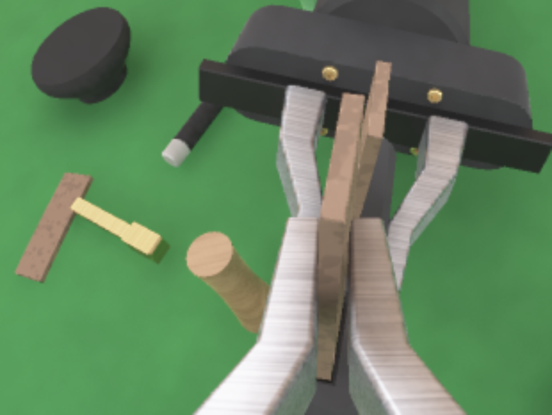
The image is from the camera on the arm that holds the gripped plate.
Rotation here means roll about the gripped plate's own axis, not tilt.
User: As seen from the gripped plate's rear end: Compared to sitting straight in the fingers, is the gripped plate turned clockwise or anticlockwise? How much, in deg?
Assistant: clockwise, 8°
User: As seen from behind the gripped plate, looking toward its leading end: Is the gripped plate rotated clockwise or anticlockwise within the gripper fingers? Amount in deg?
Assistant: clockwise, 8°
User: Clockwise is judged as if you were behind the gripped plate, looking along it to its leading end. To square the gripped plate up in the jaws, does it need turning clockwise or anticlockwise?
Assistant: anticlockwise
